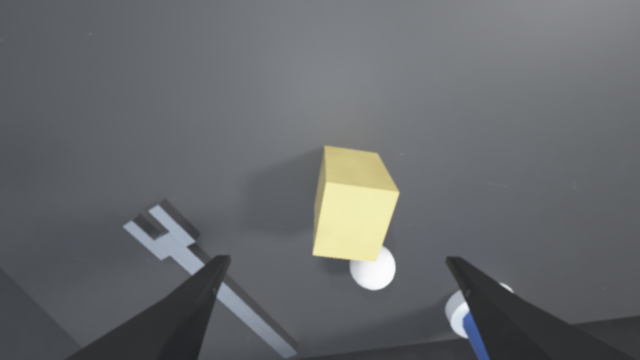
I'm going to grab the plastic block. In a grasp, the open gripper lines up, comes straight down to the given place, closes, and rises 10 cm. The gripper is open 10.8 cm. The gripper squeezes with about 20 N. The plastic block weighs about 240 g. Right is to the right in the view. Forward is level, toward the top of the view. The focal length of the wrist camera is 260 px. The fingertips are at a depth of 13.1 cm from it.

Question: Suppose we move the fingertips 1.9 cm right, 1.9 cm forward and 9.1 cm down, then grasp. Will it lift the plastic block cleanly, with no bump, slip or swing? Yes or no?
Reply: No

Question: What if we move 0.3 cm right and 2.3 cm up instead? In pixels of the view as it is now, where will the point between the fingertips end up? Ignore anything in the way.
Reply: (349, 296)

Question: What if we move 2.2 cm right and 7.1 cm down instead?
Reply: (361, 190)

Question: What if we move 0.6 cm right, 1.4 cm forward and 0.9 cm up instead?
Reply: (353, 249)
